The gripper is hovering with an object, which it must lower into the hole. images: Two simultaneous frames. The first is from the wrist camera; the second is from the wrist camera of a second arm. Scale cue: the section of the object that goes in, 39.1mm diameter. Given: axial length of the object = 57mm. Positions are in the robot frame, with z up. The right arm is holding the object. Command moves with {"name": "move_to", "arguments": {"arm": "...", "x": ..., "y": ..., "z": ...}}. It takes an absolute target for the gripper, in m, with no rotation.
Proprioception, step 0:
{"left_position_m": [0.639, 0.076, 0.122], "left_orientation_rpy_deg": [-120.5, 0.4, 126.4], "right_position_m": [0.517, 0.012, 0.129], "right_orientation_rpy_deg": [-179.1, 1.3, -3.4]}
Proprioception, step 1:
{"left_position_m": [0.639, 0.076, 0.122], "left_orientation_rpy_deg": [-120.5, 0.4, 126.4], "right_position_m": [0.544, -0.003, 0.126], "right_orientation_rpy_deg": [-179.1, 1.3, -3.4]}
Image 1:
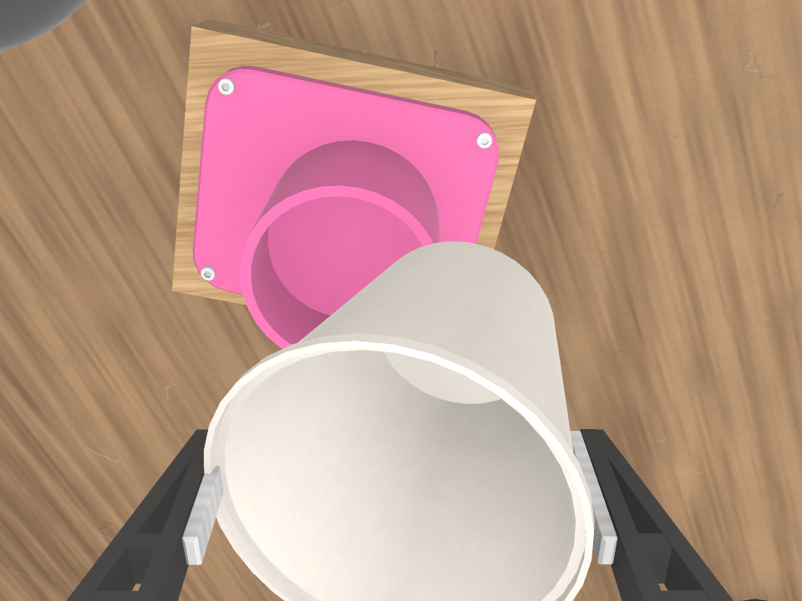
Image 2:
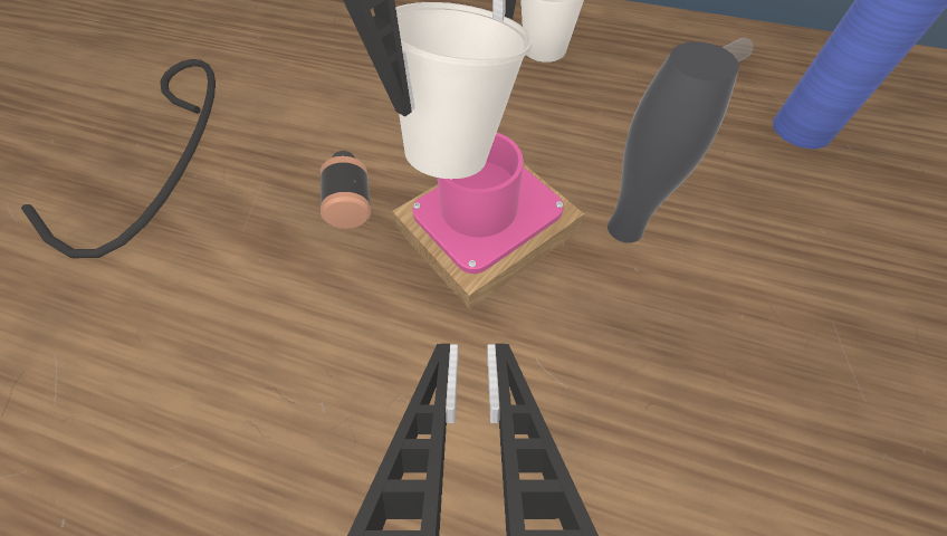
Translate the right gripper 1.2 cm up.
{"name": "move_to", "arguments": {"arm": "right", "x": 0.544, "y": -0.003, "z": 0.138}}
